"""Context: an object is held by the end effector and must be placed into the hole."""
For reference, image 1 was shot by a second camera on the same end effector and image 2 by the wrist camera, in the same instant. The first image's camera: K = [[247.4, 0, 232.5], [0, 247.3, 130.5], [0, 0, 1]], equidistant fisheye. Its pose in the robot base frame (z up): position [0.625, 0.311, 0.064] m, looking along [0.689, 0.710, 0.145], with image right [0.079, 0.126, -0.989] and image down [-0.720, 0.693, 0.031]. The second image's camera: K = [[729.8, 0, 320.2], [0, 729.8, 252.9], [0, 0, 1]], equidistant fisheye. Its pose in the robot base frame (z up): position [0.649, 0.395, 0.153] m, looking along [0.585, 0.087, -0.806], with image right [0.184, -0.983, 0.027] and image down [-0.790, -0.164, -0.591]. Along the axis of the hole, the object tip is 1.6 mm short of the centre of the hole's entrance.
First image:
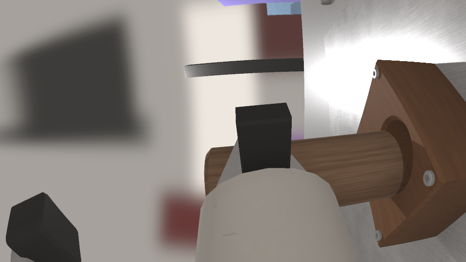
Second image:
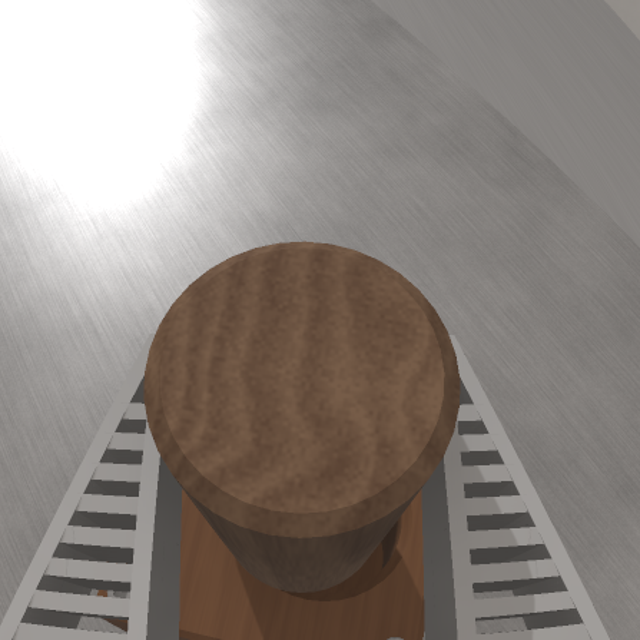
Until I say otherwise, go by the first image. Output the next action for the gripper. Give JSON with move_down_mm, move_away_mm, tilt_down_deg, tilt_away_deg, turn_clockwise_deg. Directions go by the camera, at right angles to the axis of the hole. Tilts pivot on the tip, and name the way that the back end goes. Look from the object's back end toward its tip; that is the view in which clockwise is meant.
{"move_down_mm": -4.0, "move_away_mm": -2.5, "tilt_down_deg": -4, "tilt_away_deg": 4, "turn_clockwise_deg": 0}
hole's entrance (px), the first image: (393,154)
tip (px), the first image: (388,163)
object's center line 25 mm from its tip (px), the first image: (342,170)
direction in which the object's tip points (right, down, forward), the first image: [0.99, -0.09, -0.06]
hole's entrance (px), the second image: (324,515)
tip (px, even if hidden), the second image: (301,517)
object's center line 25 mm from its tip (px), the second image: (301,493)
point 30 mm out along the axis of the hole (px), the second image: (330,468)
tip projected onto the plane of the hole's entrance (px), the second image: (301,519)
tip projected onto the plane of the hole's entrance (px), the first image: (391,163)
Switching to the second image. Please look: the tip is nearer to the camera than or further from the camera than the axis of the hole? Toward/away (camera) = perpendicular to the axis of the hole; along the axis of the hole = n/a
nearer
